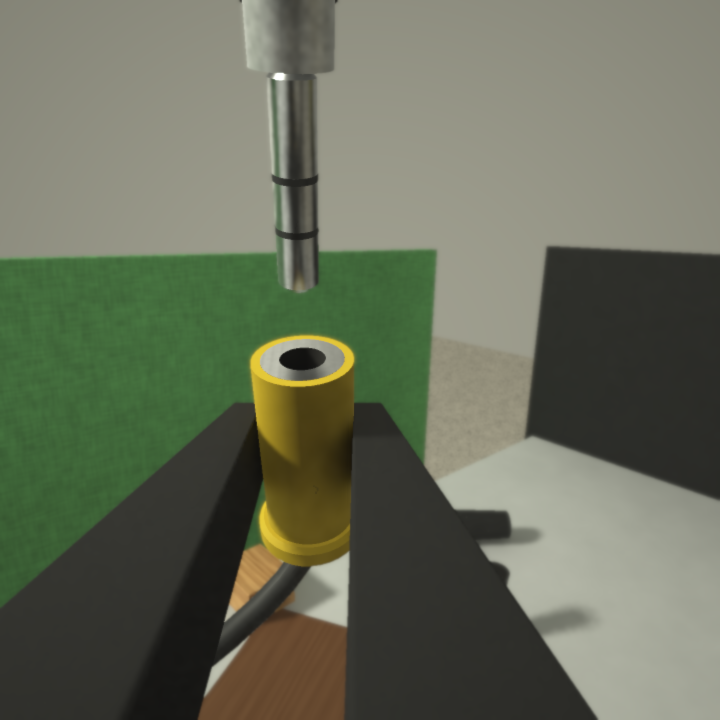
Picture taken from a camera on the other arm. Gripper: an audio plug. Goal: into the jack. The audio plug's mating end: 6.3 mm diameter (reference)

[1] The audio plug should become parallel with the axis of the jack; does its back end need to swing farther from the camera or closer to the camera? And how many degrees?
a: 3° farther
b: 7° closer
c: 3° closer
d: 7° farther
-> d

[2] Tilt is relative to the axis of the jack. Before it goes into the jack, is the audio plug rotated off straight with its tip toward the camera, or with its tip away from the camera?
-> It's rotated with its tip away from the camera.

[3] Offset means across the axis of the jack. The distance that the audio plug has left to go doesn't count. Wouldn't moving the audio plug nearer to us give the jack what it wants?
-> Yes

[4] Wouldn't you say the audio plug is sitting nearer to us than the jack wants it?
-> No

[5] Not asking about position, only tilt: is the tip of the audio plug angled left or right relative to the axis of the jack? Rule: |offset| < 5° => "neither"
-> neither

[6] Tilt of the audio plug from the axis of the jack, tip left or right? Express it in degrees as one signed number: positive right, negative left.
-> -1
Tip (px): x=298, y=286
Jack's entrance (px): x=302, y=358
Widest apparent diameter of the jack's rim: 47 px
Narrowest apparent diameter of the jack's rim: 23 px
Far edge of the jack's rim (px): x=302, y=347
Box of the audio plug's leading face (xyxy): [284, 279, 312, 292]
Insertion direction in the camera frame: [-0.01, 0.86, 0.50]
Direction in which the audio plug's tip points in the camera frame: [-0.04, 0.80, 0.60]
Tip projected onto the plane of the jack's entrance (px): x=301, y=328
